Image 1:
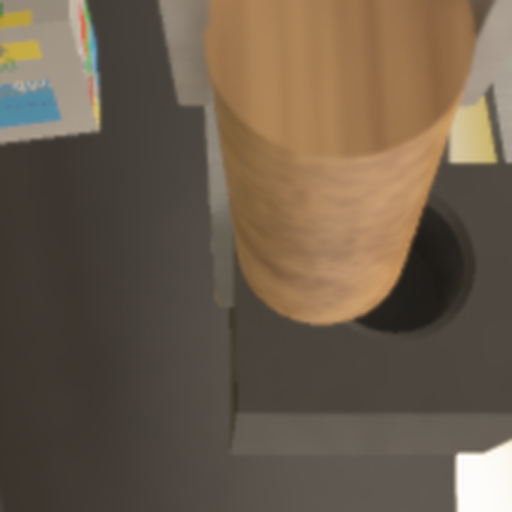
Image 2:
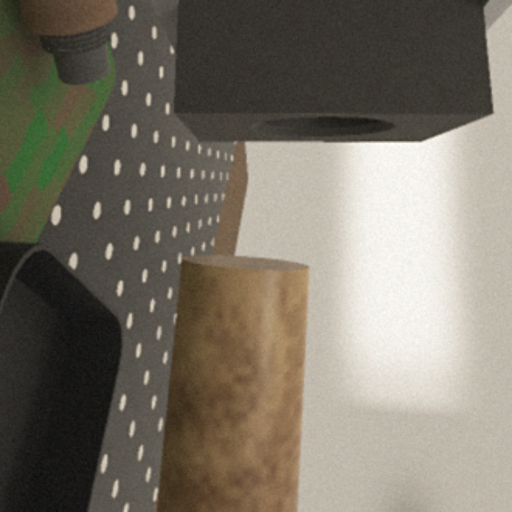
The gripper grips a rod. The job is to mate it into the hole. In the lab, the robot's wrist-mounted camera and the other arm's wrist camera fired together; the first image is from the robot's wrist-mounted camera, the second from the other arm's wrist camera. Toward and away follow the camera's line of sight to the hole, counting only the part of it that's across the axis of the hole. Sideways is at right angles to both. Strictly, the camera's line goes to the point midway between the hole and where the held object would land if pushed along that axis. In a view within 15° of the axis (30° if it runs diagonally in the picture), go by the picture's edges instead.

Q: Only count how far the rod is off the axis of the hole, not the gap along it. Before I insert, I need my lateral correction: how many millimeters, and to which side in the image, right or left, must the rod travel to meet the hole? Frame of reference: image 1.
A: 13.6 mm, right
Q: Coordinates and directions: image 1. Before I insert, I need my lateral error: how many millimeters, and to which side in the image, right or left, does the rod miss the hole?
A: 13.6 mm, left
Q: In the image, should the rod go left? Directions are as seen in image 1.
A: No
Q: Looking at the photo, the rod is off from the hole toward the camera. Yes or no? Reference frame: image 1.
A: Yes
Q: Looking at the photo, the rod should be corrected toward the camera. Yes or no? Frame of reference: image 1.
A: No
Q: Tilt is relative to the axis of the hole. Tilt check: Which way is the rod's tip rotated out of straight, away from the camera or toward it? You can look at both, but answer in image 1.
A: The tip is rotated 2° away from the camera.
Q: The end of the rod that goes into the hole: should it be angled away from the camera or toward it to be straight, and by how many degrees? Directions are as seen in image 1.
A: Toward the camera, 2°
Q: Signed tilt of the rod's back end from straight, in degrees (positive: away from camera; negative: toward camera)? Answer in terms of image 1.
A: -2°
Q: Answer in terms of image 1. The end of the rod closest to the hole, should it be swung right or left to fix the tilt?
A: It should be swung left.
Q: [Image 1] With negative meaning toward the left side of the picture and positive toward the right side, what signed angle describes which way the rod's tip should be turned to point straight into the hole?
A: -3°
